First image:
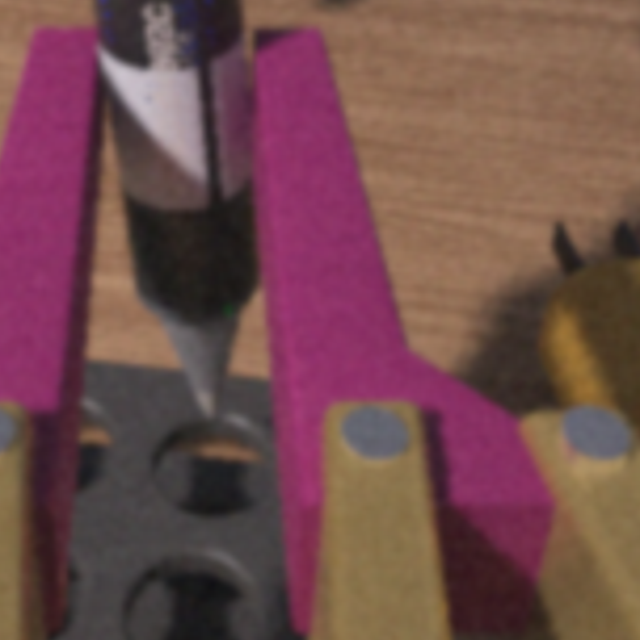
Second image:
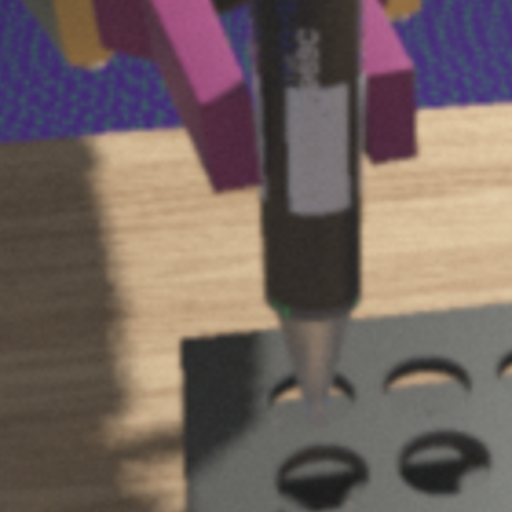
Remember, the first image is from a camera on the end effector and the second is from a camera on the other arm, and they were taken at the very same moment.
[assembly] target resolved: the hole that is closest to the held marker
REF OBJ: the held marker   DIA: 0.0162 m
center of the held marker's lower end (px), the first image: (211, 410)
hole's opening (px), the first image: (213, 463)
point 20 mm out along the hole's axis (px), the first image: (215, 362)
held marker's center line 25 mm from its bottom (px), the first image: (197, 282)
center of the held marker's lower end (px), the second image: (316, 424)
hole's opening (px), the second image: (320, 476)
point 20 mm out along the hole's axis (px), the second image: (310, 391)
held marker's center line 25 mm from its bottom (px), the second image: (313, 301)
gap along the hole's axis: 11.7 mm
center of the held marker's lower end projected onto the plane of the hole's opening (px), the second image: (321, 473)
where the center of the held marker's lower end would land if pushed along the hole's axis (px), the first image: (210, 467)

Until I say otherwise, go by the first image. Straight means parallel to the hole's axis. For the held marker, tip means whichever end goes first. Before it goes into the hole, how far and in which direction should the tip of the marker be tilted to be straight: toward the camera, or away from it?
4° toward the camera

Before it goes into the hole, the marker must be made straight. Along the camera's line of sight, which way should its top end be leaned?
Away from the camera

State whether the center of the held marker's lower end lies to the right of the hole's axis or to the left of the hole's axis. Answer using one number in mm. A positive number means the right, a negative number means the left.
-0.4

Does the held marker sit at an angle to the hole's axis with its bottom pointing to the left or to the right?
right
